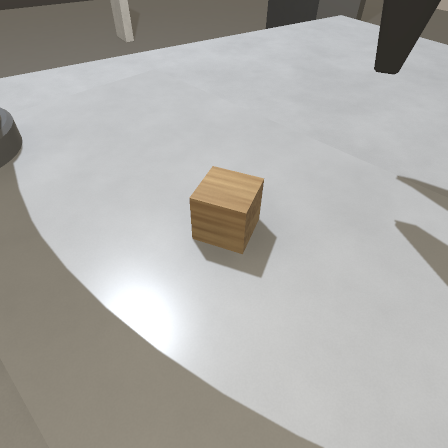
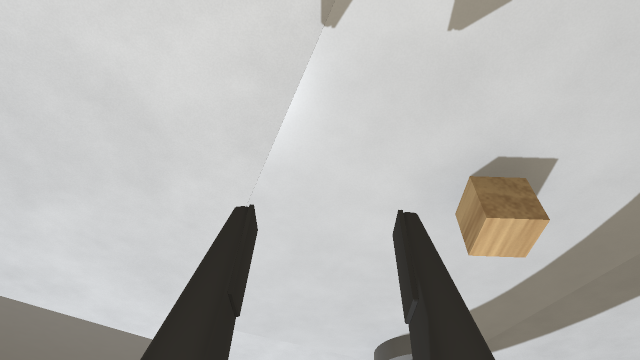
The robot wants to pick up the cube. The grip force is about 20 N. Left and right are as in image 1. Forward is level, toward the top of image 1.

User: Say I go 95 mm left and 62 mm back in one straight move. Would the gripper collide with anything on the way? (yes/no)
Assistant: no
